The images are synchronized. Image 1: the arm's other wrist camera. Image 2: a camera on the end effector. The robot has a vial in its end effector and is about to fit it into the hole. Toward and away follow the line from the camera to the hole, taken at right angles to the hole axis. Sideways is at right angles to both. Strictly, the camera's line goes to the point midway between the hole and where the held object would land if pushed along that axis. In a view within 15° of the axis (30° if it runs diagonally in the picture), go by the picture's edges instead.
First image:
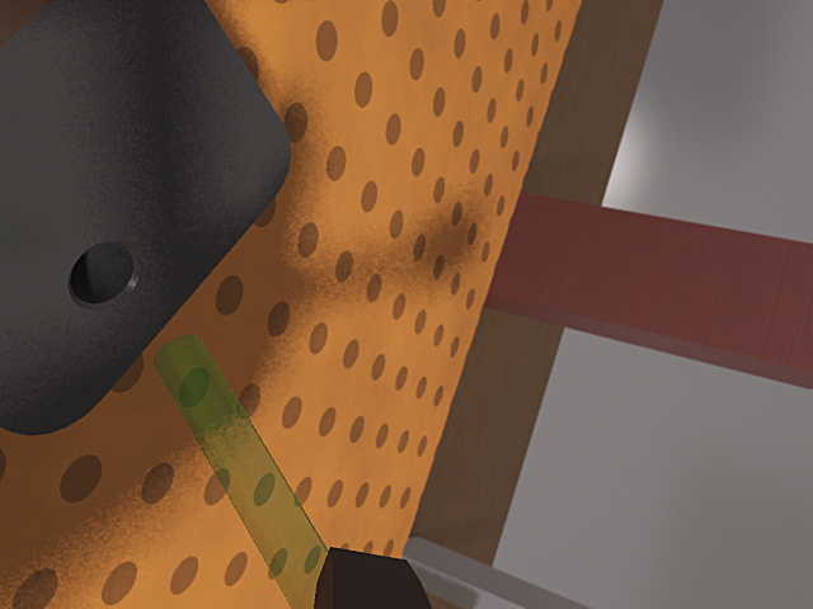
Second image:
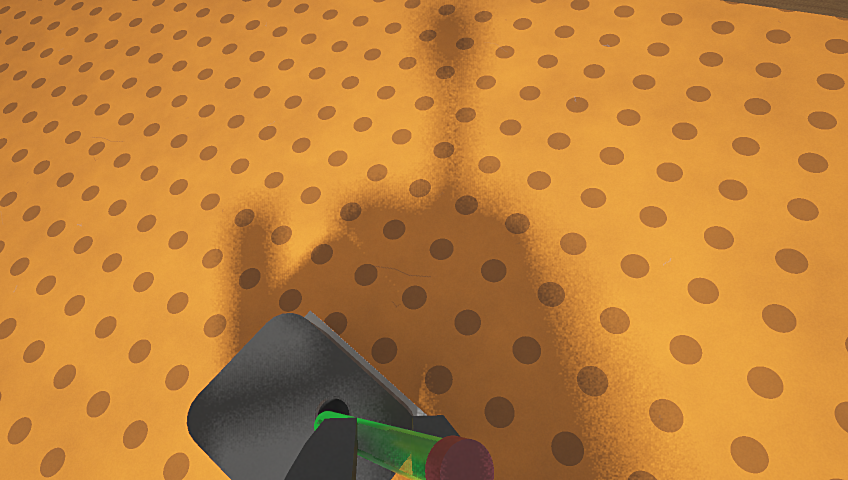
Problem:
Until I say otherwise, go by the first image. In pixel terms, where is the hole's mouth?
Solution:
[105, 275]
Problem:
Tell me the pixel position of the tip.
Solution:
[176, 348]
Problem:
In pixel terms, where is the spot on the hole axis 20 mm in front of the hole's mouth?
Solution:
[168, 325]
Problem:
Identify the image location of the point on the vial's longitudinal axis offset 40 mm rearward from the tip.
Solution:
[296, 555]
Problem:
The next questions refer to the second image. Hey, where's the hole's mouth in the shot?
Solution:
[333, 415]
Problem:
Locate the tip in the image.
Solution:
[326, 424]
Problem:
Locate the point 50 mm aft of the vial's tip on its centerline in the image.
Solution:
[377, 442]
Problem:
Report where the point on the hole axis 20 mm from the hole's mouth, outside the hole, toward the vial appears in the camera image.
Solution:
[324, 418]
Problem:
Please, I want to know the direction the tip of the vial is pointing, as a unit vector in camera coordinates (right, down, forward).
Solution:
[-0.45, 0.27, 0.85]
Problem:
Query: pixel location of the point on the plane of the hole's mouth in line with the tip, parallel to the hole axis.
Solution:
[337, 419]
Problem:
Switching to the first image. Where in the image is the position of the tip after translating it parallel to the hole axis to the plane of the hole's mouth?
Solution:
[96, 285]
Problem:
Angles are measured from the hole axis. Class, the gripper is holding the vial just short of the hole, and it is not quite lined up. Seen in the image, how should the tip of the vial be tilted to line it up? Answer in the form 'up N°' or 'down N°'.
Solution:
down 19.0°
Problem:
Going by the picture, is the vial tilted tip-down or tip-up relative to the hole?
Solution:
tip-up
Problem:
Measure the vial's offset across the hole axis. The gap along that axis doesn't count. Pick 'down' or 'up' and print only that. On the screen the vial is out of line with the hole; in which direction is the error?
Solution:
down
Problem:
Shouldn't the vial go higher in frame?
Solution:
Yes
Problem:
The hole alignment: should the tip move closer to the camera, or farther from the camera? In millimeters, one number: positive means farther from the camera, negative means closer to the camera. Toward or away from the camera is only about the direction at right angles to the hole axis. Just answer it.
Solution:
0.1
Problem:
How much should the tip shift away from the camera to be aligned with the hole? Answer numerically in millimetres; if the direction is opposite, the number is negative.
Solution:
0.1
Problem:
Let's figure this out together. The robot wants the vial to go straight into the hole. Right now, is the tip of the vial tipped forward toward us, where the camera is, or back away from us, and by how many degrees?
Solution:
Forward toward us, 16.0 degrees.
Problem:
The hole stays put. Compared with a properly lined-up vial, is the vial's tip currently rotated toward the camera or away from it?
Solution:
The tip is rotated 16.0° toward the camera.
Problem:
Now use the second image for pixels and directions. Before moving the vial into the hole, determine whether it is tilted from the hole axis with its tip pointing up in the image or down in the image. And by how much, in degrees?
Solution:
up, 1.0 degrees
